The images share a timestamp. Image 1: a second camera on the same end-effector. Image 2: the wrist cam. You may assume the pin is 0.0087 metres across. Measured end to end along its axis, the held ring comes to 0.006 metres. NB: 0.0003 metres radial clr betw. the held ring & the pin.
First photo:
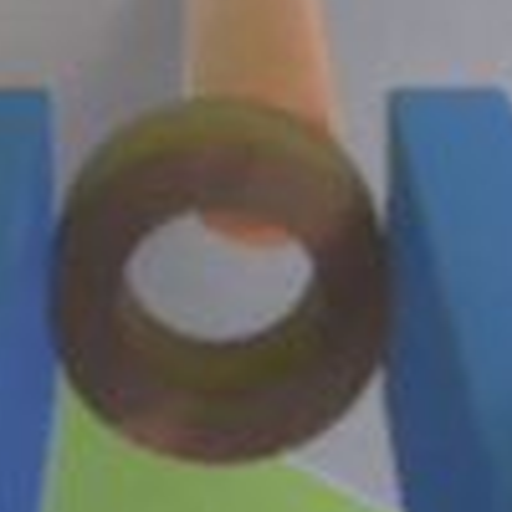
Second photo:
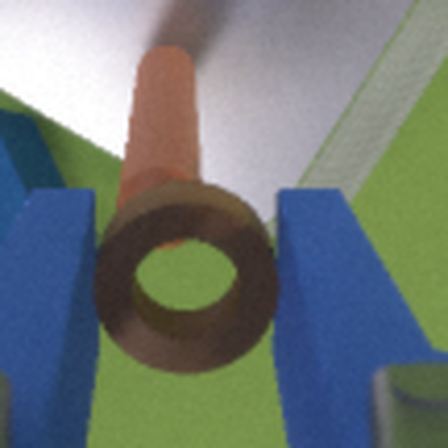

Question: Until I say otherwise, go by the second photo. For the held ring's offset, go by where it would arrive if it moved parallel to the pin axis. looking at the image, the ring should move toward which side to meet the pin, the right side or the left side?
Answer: the left side

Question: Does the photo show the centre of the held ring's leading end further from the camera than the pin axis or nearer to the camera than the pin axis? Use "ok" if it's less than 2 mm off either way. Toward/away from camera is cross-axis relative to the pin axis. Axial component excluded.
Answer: ok
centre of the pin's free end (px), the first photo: (264, 185)
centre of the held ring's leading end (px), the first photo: (218, 250)
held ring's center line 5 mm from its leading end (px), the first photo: (219, 293)
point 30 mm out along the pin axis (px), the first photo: (285, 464)
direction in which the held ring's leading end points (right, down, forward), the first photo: [0.00, -0.19, 0.98]
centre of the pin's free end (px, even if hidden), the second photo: (159, 215)
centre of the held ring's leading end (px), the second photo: (185, 263)
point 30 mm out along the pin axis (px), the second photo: (153, 353)
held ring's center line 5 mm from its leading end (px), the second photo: (186, 285)
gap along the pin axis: 10.4 mm
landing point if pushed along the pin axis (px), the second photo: (185, 222)
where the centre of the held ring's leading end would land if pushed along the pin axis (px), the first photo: (217, 171)
